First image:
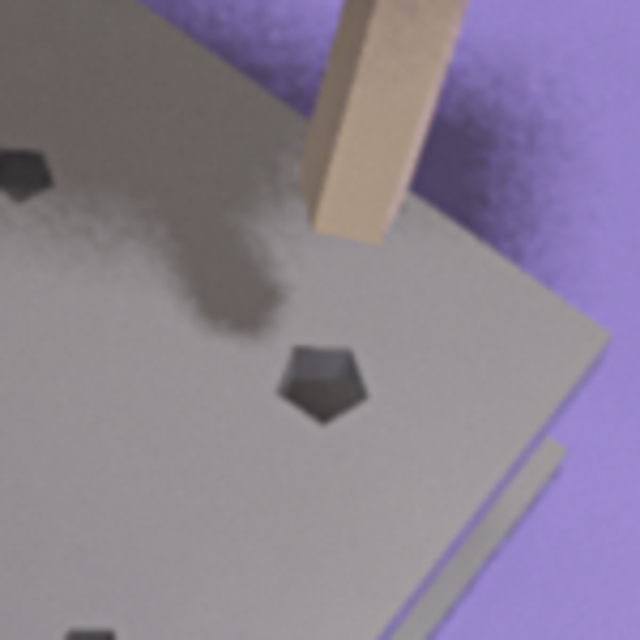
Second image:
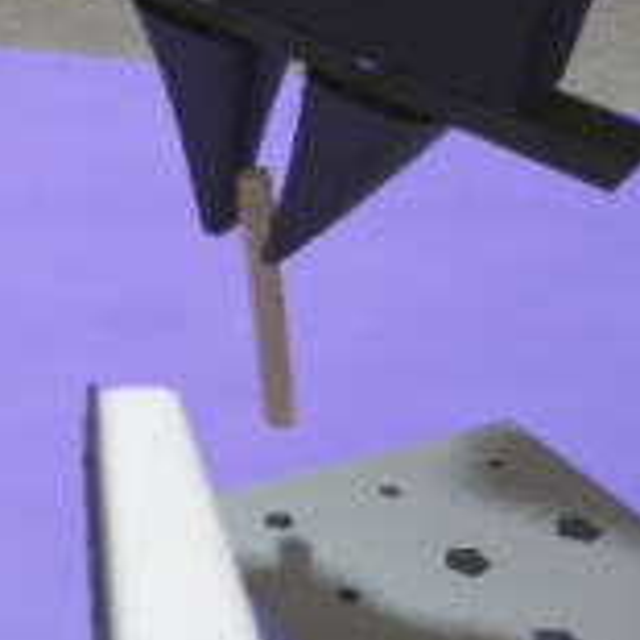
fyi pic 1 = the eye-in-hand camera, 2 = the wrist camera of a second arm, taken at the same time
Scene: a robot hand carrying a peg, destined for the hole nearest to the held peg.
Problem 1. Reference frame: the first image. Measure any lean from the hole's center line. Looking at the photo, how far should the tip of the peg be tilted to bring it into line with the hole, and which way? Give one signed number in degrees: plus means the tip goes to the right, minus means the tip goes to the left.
6.3°

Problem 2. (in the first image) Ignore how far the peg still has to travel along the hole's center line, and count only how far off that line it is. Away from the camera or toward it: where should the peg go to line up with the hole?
Toward it

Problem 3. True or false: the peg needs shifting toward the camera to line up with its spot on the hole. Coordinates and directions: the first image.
True

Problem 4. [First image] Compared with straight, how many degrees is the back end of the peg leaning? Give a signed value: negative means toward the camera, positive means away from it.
+4.9°

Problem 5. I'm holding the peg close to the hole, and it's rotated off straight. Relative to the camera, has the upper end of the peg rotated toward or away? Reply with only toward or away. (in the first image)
away

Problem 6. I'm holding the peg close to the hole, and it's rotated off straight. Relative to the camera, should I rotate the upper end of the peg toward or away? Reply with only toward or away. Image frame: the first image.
toward
